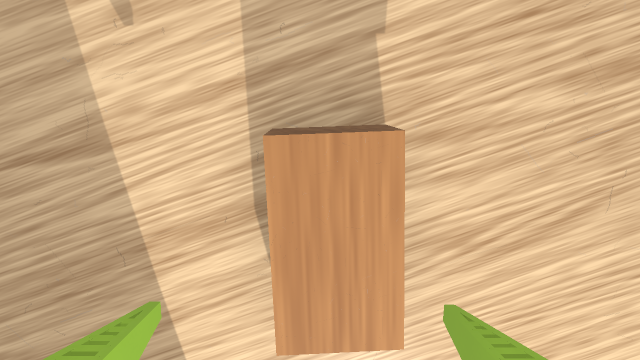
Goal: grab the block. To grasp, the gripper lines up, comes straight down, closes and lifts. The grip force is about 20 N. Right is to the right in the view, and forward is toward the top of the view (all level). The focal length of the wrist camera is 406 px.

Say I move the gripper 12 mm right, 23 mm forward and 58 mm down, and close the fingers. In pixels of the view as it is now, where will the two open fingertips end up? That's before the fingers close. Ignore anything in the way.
(222, 210) and (432, 214)

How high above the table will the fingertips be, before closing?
22 mm

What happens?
It's held firmly, and lifts cleanly.

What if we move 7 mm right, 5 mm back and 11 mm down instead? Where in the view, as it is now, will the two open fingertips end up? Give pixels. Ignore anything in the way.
(188, 306) and (450, 309)

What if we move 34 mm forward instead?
(154, 223) and (448, 228)
